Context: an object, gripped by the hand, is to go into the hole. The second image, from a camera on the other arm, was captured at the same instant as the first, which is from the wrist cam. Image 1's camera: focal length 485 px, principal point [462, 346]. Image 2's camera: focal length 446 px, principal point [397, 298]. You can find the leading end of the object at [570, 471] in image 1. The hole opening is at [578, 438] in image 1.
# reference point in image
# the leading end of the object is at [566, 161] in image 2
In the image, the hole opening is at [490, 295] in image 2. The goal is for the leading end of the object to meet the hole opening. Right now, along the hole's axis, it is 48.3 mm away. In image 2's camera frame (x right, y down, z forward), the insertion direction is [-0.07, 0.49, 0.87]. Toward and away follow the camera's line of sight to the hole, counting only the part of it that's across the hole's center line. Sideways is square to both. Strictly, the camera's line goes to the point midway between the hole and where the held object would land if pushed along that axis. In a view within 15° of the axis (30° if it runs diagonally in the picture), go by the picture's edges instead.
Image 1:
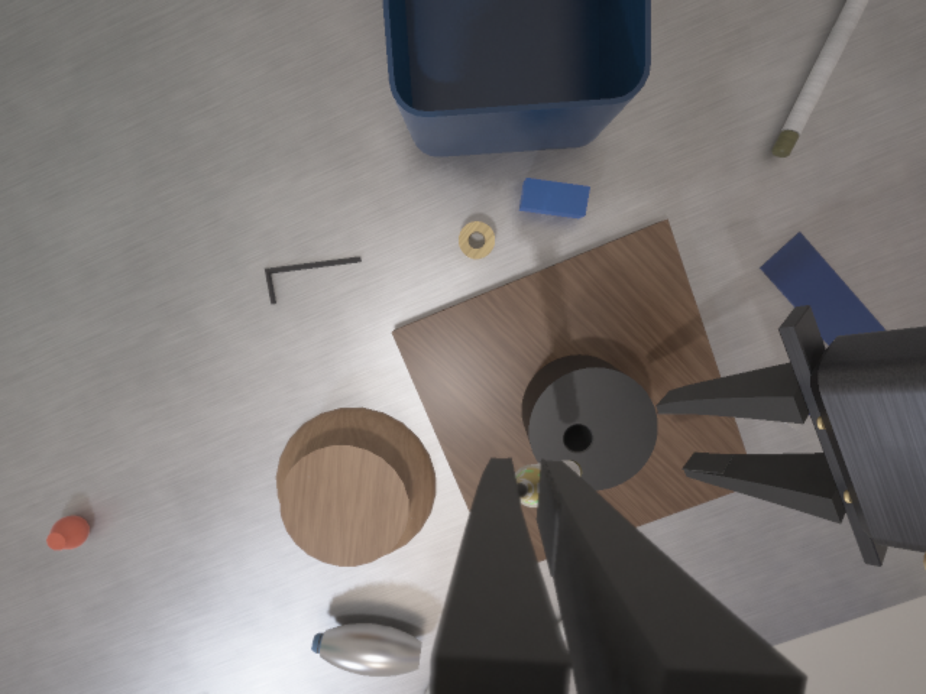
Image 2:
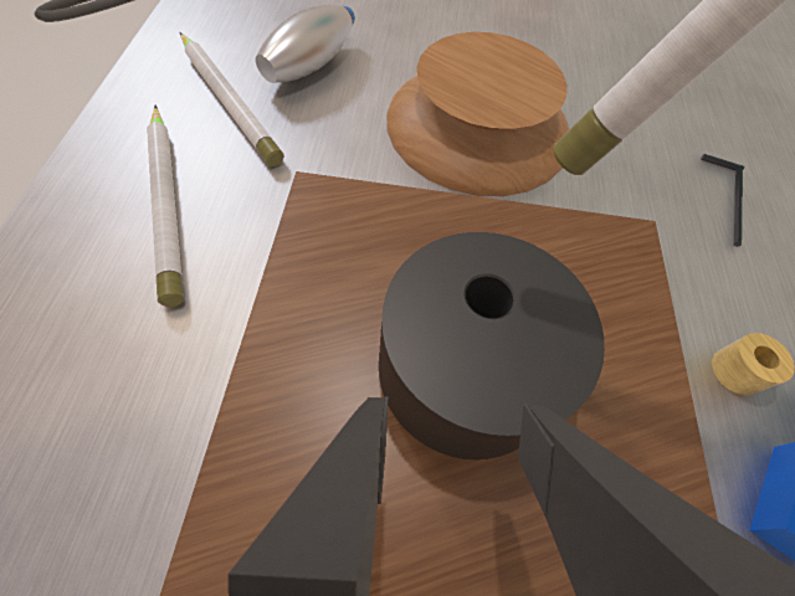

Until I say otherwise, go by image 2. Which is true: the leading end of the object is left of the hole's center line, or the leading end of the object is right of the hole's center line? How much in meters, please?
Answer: right, 0.0017 m
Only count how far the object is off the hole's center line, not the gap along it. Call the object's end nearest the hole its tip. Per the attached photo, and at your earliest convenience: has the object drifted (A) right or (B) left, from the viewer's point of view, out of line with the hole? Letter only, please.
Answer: A
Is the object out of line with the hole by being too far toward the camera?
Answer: No
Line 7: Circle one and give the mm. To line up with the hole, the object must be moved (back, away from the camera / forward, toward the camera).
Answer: Forward, toward the camera, 13.9 mm
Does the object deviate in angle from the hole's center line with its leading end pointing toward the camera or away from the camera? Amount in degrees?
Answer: toward, 17.3 degrees
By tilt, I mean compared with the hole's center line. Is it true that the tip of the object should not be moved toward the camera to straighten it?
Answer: Yes
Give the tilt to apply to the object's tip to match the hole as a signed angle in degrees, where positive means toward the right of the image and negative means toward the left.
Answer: +20.7°
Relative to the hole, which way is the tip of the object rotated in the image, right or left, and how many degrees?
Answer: Left, 20.7 degrees
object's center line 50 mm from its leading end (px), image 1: [558, 476]
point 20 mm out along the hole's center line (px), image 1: [586, 451]
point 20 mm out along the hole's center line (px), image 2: [507, 262]
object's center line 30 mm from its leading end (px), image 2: [682, 56]
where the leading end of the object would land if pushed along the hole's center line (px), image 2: [510, 267]
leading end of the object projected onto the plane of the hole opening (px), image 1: [553, 435]
